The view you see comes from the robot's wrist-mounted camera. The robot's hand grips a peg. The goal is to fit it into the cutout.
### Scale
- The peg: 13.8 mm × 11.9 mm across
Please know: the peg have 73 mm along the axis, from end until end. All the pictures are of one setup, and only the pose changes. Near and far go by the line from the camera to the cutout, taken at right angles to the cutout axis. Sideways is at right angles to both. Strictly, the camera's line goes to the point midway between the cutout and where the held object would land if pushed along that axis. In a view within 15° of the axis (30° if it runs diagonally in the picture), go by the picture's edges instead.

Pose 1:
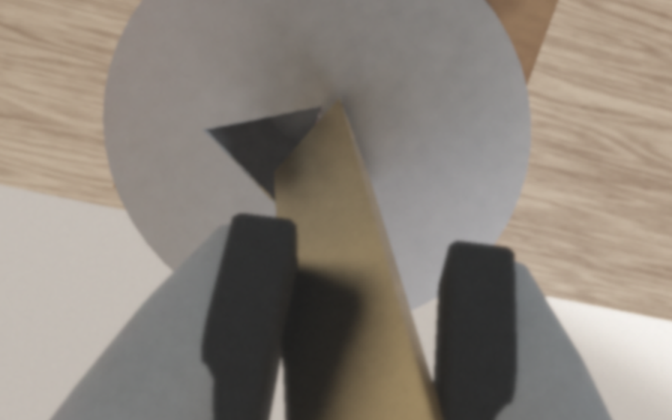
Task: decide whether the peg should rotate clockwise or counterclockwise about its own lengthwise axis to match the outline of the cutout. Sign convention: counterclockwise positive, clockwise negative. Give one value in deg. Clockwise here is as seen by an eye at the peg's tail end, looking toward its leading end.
-36
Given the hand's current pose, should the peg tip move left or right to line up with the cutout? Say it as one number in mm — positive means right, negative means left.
-7.4
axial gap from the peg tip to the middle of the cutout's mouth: 1.5 mm

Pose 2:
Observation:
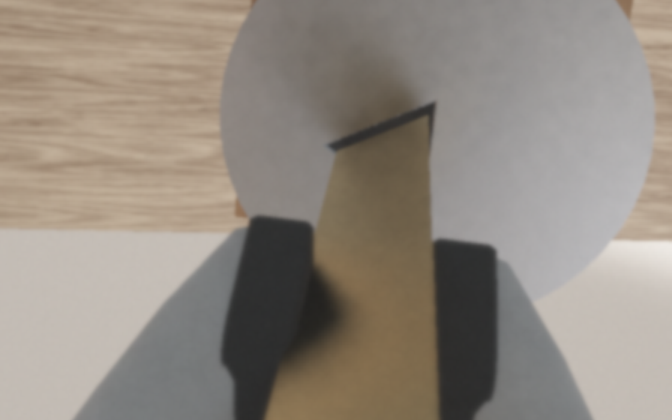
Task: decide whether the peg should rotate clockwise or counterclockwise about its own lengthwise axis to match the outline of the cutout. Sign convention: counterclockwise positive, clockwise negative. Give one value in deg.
0
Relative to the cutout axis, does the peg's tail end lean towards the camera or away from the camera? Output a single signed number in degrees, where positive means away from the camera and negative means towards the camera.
0
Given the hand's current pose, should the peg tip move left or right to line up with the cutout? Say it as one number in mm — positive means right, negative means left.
0.0
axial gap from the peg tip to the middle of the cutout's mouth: 1.1 mm

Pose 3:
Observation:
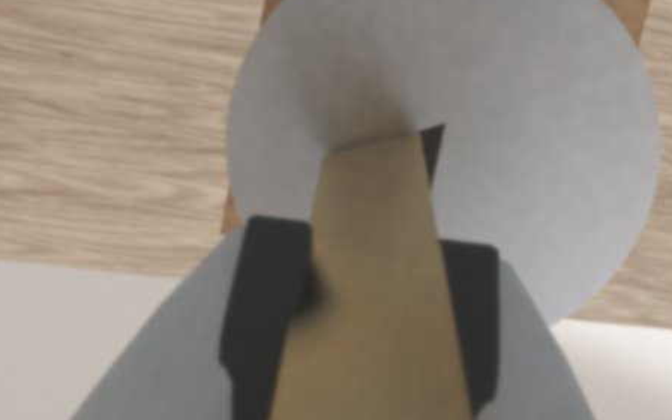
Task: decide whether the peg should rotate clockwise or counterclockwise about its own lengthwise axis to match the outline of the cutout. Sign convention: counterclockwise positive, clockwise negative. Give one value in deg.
4
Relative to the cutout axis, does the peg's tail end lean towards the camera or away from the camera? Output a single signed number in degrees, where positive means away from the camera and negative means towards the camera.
1
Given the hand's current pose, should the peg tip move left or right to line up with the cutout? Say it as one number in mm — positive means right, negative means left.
2.8
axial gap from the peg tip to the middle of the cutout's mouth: 0.4 mm
